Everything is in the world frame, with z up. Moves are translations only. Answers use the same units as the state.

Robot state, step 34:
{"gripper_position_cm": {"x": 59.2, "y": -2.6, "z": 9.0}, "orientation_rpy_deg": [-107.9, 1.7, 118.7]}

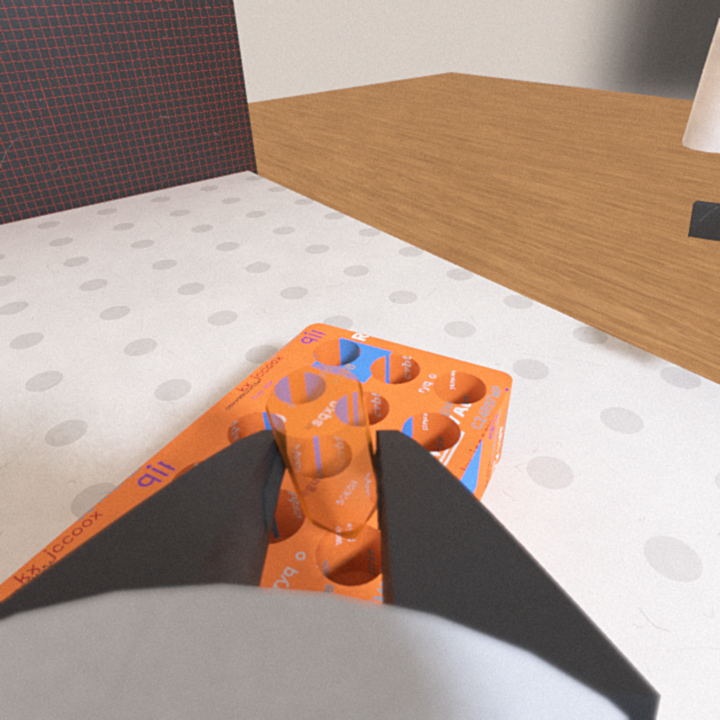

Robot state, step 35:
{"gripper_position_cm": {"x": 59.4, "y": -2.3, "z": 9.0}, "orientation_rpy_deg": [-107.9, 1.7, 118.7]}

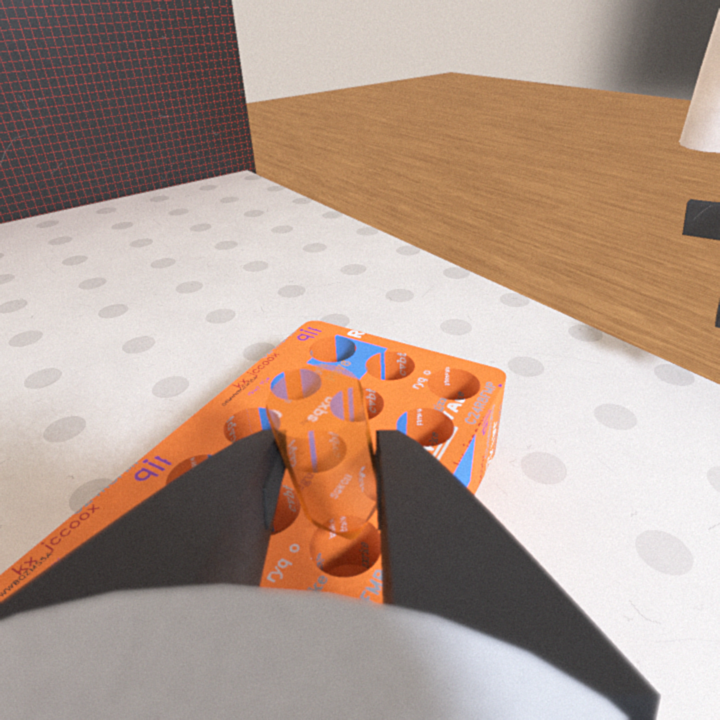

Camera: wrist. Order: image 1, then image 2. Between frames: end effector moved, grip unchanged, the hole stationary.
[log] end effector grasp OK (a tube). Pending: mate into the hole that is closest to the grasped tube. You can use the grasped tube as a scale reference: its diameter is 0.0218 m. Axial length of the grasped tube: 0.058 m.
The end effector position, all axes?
{"x": 59.4, "y": -2.3, "z": 9.0}
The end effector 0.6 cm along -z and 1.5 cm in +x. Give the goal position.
{"x": 60.9, "y": -2.3, "z": 8.4}
